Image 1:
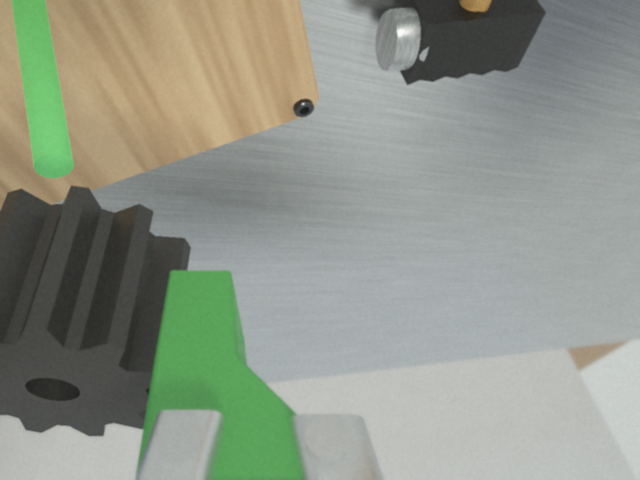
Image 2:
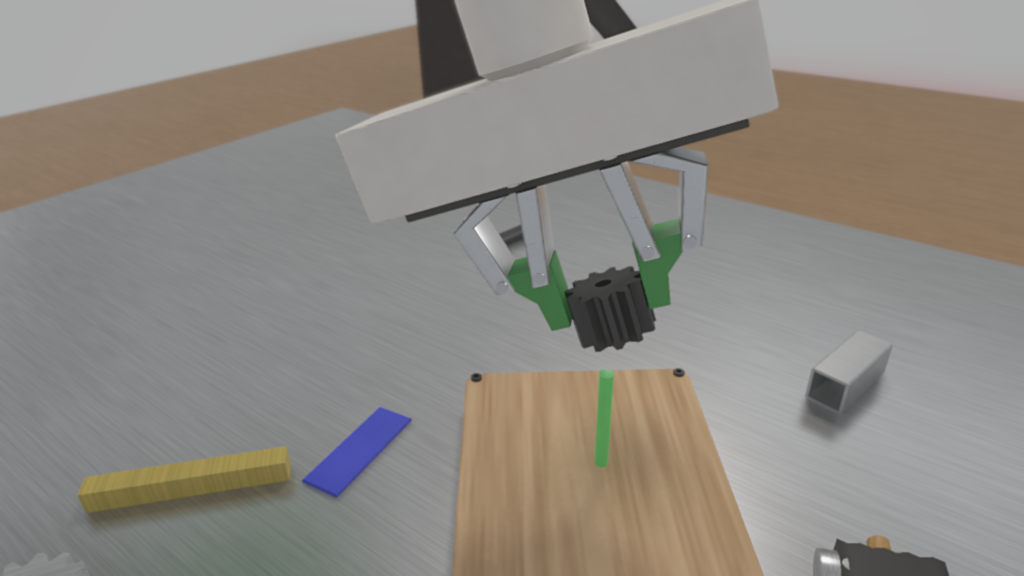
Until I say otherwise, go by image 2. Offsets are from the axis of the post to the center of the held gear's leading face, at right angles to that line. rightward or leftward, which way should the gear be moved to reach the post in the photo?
leftward
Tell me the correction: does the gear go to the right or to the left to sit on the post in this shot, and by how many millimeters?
To the left, 3.3 millimeters
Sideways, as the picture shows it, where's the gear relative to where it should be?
Too far right
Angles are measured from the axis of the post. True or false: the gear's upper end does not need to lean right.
false
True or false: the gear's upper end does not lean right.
true
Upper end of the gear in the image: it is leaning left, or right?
left
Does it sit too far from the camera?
Yes.
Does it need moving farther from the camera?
No.
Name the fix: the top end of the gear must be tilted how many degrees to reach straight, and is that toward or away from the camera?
7.6 degrees toward the camera
